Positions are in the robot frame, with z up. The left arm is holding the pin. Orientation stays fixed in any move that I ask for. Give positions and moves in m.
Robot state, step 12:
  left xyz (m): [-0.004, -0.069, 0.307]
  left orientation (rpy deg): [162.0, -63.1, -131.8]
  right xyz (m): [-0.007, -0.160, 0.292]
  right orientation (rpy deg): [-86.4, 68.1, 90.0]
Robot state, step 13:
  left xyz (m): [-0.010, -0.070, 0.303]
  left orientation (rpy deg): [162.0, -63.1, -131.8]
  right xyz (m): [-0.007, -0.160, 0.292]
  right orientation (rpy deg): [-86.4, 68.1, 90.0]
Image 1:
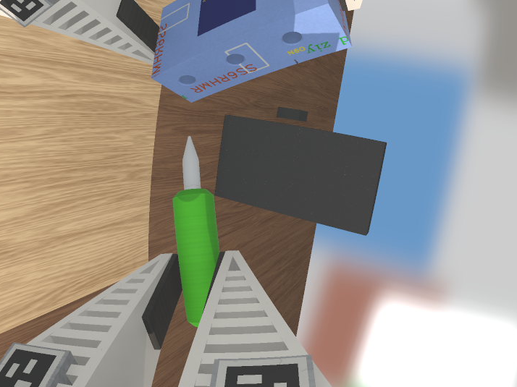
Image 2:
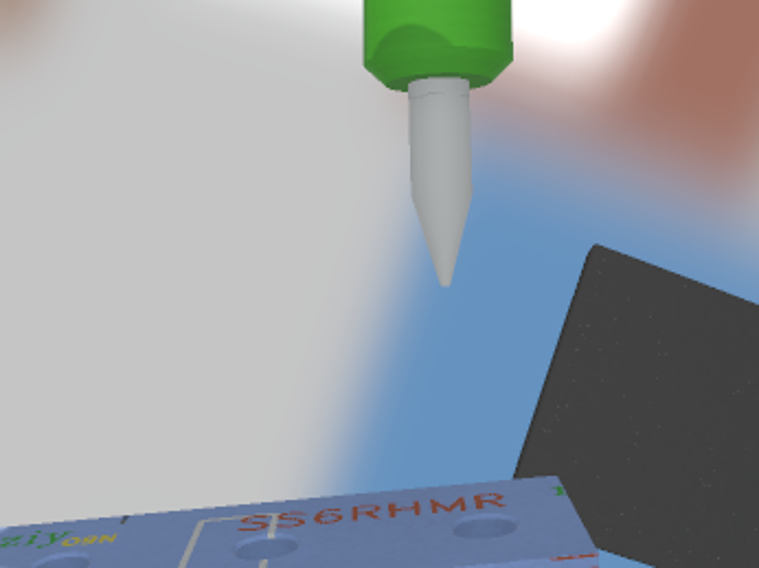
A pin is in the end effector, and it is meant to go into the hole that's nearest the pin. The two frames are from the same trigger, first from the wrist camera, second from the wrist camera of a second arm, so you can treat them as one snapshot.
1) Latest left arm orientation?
[162.0, -63.1, -131.8]
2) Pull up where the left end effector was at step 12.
[-0.004, -0.069, 0.307]
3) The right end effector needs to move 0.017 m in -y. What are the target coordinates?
[-0.007, -0.177, 0.292]
